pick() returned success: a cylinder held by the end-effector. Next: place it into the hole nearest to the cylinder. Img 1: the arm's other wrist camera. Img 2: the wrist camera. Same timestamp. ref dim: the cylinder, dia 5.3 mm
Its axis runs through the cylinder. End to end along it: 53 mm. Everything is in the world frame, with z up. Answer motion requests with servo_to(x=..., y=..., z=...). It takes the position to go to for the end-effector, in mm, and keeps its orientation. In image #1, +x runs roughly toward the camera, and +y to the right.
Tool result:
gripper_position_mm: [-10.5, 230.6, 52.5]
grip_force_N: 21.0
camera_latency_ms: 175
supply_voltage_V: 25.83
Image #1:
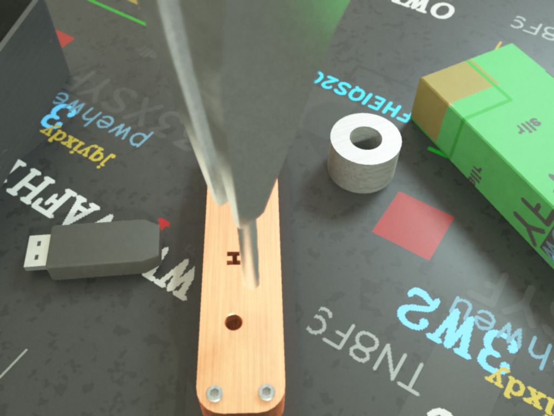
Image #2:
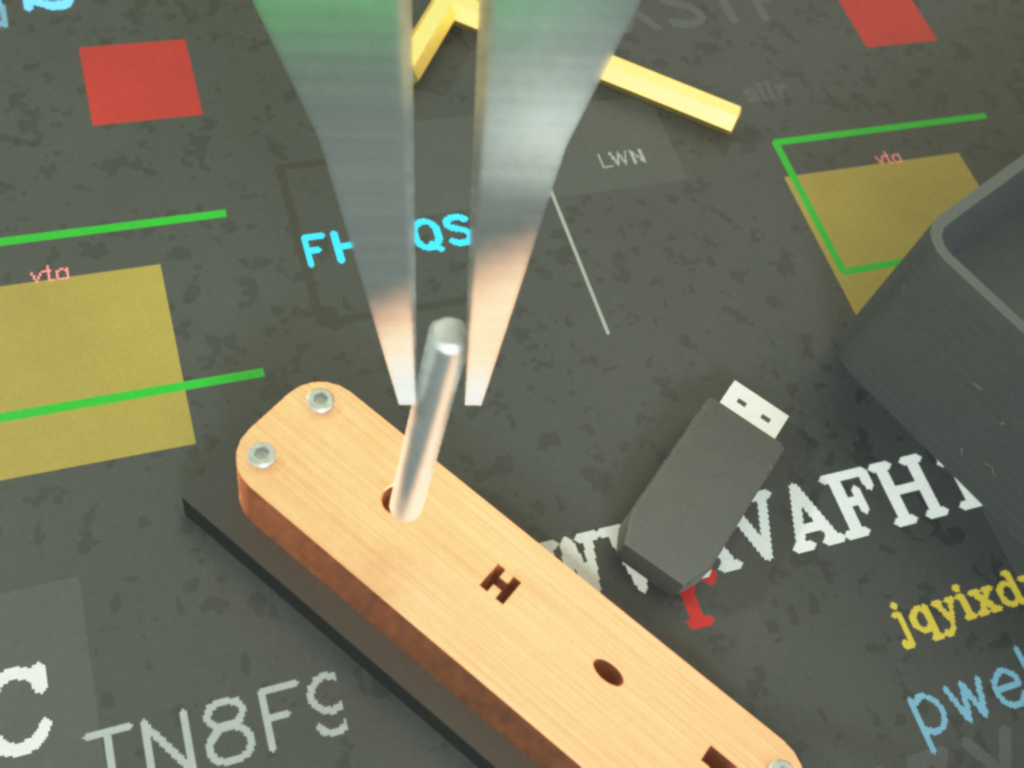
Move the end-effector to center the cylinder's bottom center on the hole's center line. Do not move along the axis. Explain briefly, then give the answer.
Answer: Now at [-10.5, 230.6, 52.5]
Move by [5.6, -5.7, 0.0]
x: -10.5 + 5.6 = -4.9
y: 230.6 - 5.7 = 224.9
z: 52.5 + 0.0 = 52.5
Answer: servo_to(x=-4.9, y=224.9, z=52.5)
